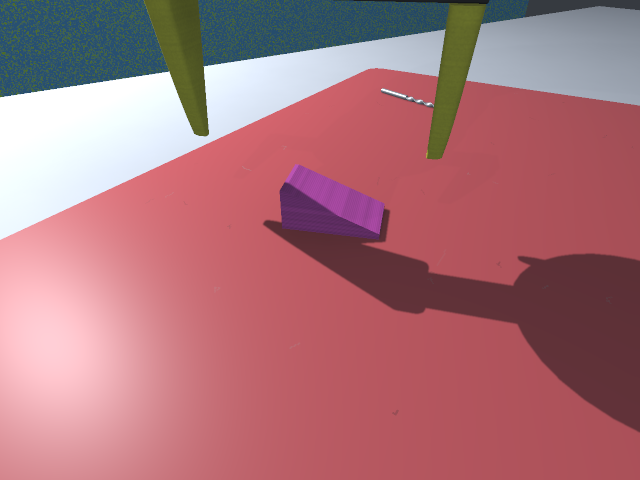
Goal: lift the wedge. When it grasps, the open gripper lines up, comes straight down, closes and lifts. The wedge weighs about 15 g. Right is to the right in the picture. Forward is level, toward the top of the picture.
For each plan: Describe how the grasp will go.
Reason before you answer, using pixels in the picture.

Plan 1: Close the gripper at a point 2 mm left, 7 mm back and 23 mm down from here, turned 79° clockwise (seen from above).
Open fingertips: (293, 263) and (315, 150)
Their height above the table: 14 mm
Way in: clear.
The fingers overlap it by 5 mm from their tips.
Width at the pads: 28 mm
Once gripped, the pads press on it about 5° from head-on.
Weight: about 15 g
Center of mass: (323, 204), 8 mm horizontally from the middle of where it's gripped
The pads can hold that.
Answer: It's held firmly, and lifts cleanly.
